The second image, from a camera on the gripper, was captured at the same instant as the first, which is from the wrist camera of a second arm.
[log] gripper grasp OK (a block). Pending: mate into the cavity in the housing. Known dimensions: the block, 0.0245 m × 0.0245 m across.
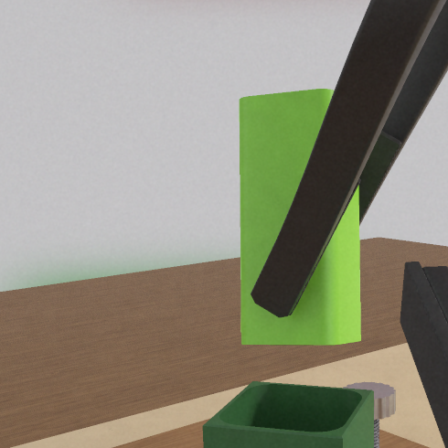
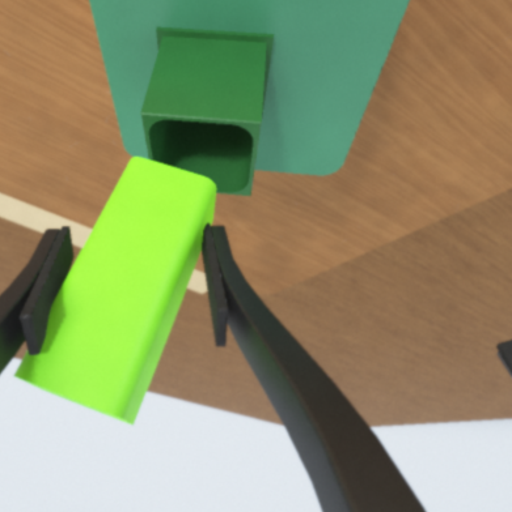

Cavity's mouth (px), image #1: [292, 406]
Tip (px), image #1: [302, 342]
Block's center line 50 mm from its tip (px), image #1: [300, 139]
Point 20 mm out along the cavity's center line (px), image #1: [291, 325]
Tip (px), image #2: [173, 192]
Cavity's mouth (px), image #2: [201, 159]
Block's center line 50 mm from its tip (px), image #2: [95, 363]
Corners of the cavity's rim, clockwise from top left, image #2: [146, 117], [255, 126], [247, 194], [157, 186]
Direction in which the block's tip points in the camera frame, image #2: [0.33, -0.82, 0.46]
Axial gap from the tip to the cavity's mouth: 14 mm
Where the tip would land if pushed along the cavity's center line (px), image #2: [181, 155]
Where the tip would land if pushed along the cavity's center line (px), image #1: [303, 398]
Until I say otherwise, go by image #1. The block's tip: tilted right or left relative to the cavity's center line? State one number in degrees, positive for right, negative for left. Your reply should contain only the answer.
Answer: -1
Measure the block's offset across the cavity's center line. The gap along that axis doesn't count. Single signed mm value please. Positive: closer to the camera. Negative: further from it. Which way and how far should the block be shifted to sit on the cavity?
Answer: 6
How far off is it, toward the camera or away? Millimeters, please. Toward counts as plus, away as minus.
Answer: -6 mm
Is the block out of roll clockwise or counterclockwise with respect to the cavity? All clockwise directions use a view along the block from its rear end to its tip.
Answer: Clockwise
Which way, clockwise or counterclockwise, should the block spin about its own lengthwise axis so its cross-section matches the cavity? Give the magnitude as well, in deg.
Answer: Counterclockwise, 3°
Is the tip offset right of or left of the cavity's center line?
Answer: Right
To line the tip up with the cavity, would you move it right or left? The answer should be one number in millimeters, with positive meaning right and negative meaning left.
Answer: -3
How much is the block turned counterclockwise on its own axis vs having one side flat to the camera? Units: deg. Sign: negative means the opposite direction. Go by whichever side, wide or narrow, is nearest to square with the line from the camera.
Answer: -20
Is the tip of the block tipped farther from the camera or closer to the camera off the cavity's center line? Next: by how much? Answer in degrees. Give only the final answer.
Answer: Closer, 13°
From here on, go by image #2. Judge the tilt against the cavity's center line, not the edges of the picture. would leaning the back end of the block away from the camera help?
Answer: no
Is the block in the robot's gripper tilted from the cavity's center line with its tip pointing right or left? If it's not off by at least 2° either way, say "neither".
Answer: Right
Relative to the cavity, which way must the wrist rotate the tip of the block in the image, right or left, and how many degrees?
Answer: Left, 12 degrees
